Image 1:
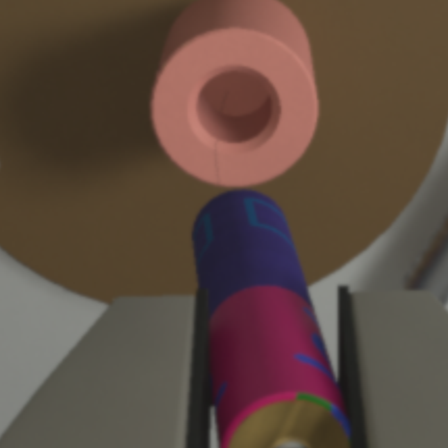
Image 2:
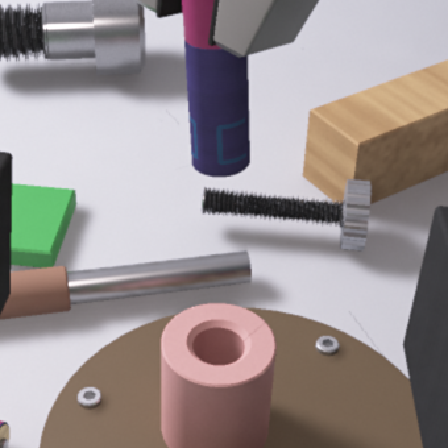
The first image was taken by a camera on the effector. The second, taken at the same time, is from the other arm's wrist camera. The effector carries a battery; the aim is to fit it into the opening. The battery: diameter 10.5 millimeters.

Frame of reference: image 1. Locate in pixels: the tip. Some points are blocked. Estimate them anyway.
[239, 232]
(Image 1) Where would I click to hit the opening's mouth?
[234, 109]
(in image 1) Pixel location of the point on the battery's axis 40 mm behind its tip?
[282, 428]
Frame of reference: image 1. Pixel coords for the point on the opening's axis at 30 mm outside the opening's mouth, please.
[229, 184]
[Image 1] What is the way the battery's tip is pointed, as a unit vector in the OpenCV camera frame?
[-0.11, -0.25, 0.96]
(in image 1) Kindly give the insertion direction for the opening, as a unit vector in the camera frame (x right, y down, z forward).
[-0.01, -0.26, 0.97]
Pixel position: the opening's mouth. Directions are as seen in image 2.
[218, 342]
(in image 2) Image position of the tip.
[221, 163]
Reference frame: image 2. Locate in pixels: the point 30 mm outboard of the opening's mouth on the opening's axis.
[224, 230]
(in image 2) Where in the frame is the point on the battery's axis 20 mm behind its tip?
[216, 61]
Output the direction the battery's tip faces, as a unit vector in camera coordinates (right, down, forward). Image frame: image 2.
[0.06, 0.82, 0.58]
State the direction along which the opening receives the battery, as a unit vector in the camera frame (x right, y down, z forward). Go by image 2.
[-0.01, 0.77, 0.64]
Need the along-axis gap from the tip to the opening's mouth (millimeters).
45 mm
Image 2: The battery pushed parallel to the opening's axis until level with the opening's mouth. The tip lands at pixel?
[213, 338]
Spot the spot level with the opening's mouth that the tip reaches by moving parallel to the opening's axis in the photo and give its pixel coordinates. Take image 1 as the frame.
[244, 109]
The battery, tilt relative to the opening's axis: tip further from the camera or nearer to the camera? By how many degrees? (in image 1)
0°
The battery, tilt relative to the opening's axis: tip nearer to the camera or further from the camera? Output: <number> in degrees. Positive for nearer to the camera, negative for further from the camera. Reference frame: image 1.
0
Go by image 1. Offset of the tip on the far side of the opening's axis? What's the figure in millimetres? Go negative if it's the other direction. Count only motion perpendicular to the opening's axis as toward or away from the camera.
0
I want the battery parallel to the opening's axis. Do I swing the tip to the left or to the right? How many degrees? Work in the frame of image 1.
right, 6°
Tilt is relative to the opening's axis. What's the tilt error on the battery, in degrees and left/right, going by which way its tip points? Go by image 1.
6° left
